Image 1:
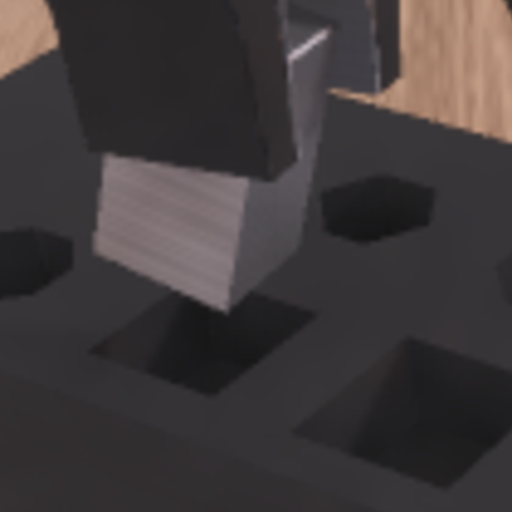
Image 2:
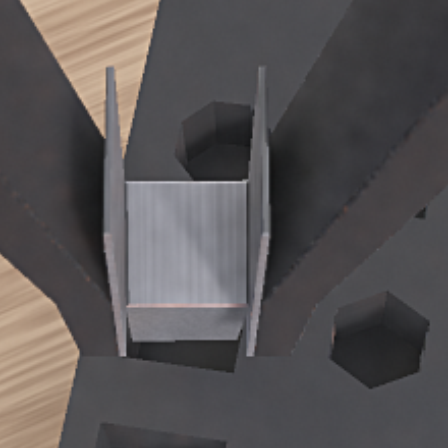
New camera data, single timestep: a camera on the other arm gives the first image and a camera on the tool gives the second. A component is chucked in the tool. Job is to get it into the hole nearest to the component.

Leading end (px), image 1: (198, 253)
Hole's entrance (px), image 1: (204, 332)
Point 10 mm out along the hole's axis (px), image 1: (189, 257)
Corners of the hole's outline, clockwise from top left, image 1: (86, 352), (197, 273), (320, 314), (212, 397)
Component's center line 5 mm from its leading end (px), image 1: (203, 215)
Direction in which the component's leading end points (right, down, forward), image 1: [-0.28, 0.76, 0.58]
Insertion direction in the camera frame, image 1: [0.02, 0.79, 0.61]
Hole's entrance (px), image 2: (188, 312)
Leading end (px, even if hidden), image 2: (184, 288)
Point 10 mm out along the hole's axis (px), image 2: (182, 283)
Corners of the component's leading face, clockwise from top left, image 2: (133, 238), (233, 237), (233, 337), (135, 338)
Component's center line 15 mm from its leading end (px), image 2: (185, 267)
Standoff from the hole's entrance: 10.7 mm
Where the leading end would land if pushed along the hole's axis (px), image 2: (189, 318)
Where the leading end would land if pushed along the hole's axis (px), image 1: (214, 333)

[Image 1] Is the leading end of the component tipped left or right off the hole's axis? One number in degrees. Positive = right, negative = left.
-17

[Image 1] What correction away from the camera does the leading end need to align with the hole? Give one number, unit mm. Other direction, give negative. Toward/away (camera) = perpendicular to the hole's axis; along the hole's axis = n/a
0.5

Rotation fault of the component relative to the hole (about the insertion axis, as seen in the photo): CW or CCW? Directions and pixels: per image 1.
CCW

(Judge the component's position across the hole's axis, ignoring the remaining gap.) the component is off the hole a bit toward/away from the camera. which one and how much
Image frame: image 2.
toward, 1.2 mm
